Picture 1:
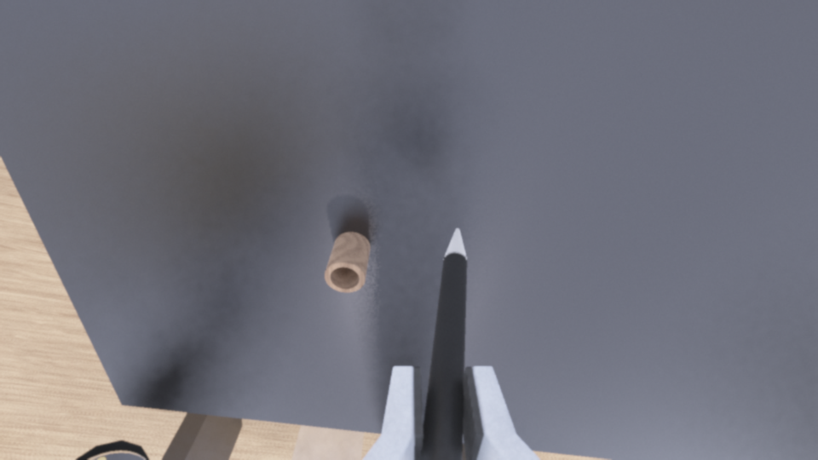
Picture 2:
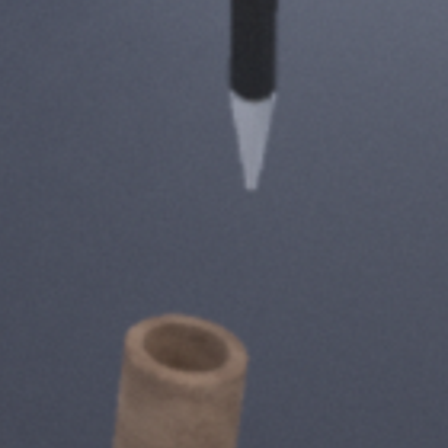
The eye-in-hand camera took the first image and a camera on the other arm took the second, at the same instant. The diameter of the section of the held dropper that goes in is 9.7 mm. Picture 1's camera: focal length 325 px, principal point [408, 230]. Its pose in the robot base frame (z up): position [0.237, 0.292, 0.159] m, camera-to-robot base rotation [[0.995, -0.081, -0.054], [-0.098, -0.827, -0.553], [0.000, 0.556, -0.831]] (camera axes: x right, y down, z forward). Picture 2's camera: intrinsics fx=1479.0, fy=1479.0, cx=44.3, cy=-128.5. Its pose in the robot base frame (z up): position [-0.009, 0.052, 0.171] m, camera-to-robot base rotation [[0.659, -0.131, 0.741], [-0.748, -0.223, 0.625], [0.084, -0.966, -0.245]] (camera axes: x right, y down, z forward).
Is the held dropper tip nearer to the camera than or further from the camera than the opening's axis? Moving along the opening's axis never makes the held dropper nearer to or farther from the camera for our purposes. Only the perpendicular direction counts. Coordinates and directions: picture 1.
Nearer

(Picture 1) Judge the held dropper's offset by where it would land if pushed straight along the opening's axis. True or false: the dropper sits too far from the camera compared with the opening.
False

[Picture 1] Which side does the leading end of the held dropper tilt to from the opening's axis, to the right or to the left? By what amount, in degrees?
Right, 9 deg

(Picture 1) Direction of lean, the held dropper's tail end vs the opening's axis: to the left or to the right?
Left
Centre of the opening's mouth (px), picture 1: [344, 278]
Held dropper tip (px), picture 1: [457, 230]
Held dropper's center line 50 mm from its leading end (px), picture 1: [451, 307]
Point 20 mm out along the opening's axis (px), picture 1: [338, 306]
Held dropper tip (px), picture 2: [251, 187]
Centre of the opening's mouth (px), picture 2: [186, 347]
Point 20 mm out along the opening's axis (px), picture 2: [198, 245]
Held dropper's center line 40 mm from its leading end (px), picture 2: [253, 21]
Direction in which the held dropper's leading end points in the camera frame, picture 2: [0.04, 0.94, 0.35]
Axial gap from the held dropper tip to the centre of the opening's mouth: 2 mm
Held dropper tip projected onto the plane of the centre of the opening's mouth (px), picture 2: [250, 193]
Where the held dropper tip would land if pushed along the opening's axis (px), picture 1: [457, 228]

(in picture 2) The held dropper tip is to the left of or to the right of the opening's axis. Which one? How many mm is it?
Right, 9 mm
